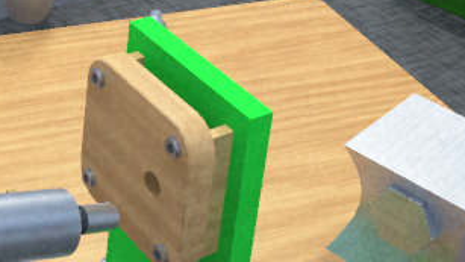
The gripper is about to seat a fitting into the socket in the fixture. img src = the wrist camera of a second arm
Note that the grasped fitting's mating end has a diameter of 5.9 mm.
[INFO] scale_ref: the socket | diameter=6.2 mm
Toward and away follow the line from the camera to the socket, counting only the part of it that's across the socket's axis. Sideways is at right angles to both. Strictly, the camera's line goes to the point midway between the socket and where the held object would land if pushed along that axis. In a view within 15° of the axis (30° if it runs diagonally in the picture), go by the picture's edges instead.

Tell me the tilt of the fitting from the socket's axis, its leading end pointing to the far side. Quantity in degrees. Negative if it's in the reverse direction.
10

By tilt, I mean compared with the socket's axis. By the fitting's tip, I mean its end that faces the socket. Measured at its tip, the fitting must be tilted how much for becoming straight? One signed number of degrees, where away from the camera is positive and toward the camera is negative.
-10°

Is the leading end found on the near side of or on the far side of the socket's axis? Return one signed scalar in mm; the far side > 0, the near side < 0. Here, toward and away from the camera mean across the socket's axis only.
-5.9

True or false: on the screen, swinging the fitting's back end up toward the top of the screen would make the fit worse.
True

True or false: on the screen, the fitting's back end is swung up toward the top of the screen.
True
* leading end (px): (112, 216)
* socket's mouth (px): (152, 184)
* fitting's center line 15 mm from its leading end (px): (55, 222)
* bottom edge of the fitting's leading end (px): (114, 228)
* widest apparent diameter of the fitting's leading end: 25 px
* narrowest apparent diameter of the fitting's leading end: 15 px
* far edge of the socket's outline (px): (145, 187)
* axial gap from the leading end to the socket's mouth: 15.7 mm
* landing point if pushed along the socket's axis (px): (170, 195)
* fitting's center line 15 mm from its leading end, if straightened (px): (53, 237)
